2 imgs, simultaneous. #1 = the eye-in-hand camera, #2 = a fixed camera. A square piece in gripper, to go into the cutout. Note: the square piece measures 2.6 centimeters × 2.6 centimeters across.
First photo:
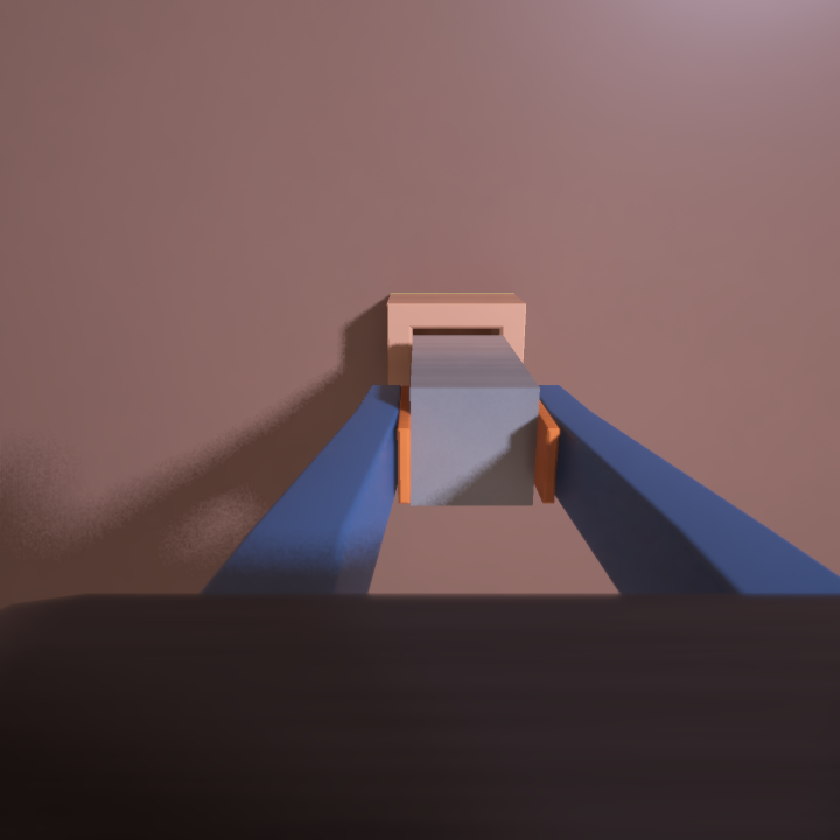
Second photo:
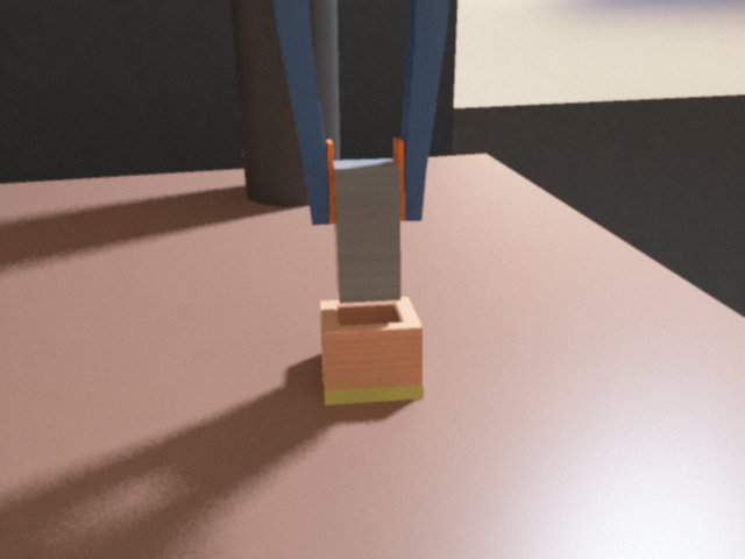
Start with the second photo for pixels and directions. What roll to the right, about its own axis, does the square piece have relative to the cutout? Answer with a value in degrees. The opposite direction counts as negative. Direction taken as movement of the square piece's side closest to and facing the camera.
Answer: 0

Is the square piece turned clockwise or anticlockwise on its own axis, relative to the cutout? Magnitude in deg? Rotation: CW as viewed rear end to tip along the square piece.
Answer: 0°

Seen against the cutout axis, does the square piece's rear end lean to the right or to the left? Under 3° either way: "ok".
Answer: ok
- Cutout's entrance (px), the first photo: x=455, y=371
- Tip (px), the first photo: x=457, y=379
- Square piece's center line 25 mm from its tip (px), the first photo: x=463, y=404
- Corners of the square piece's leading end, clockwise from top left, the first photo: x=412, y=335, x=503, y=335, x=499, y=421, x=413, y=421
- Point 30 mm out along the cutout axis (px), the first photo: x=462, y=398
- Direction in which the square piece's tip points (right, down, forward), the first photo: [0.00, -0.30, 0.95]
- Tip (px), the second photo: x=367, y=292
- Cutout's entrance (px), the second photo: x=368, y=313
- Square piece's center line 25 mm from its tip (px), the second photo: x=366, y=236
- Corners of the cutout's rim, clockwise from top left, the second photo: x=336, y=305, x=394, y=302, x=402, y=321, x=339, y=325
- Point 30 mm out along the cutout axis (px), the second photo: x=366, y=247
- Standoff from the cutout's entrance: 10 mm
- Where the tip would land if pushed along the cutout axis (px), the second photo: x=368, y=313
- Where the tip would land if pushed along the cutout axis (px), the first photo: x=455, y=371

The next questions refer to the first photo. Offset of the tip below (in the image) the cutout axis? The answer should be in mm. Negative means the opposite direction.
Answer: 0
